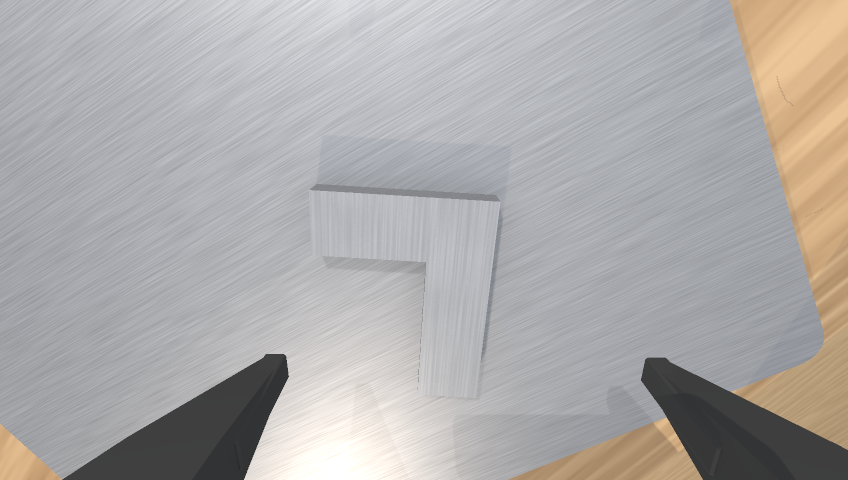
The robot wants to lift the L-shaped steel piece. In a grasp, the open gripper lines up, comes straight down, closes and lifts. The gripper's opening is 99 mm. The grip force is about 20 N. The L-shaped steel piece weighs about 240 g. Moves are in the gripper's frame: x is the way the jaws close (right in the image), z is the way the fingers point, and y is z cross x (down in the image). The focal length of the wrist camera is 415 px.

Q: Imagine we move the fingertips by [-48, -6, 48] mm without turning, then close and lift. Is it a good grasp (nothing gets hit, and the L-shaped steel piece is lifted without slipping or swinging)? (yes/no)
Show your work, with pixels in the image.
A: Open fingertips: [203, 274] and [459, 276]
Their height above the table: 4 mm
Way in: a finger hits the L-shaped steel piece at [475, 290].
Answer: no

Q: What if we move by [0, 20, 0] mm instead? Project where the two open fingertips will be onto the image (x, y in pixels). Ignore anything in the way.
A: [295, 422] and [630, 426]

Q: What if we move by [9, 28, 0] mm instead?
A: [327, 442] and [656, 446]

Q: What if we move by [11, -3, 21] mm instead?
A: [342, 319] and [648, 322]
